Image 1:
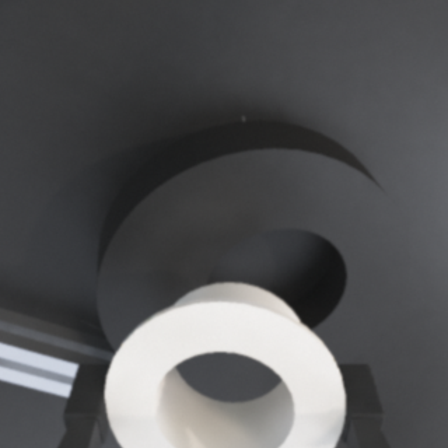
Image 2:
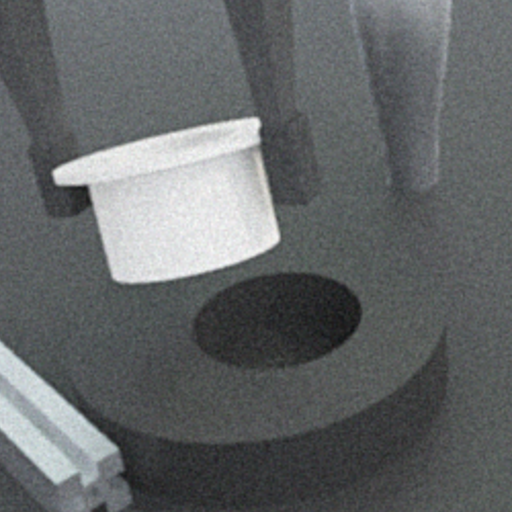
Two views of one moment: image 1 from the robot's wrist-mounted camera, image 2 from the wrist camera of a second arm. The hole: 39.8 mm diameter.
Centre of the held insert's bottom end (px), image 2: [196, 256]
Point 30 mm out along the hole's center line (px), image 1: [305, 369]
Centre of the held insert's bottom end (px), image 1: [231, 353]
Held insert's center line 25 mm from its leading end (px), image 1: [223, 411]

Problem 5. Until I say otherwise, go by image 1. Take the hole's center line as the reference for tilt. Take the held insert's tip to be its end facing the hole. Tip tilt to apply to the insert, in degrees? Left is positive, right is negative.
+8.7°

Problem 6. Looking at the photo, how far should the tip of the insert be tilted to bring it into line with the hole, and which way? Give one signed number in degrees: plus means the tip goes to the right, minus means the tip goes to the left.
-8.7°
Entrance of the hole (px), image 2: [276, 318]

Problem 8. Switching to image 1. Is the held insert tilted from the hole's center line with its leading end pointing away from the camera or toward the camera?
Away

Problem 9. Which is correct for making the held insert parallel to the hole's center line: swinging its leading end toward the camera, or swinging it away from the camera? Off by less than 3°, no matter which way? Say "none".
Toward
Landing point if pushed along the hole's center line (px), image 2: [208, 320]
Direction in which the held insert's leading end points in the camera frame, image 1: [0.08, -0.51, 0.85]
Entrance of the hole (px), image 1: [277, 290]

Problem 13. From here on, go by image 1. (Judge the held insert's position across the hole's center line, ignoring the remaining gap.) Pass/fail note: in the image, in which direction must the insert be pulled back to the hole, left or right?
Right

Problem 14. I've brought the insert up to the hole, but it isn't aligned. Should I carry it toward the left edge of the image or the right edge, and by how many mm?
The right edge, 16.3 mm
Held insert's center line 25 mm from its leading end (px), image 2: [169, 147]
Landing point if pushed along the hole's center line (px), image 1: [220, 307]
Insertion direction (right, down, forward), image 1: [-0.15, -0.71, 0.68]
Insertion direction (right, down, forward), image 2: [0.11, 0.82, 0.57]

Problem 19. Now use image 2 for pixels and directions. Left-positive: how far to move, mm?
-15.8 mm
